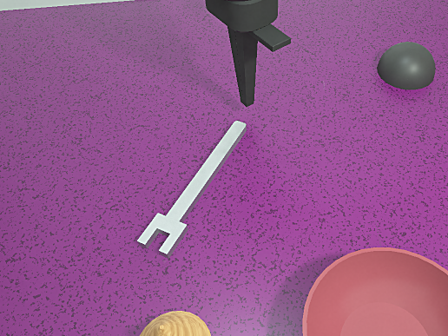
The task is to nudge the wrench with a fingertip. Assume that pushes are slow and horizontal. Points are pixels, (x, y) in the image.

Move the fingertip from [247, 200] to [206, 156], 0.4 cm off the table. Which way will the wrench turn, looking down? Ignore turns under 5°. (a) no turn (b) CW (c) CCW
c
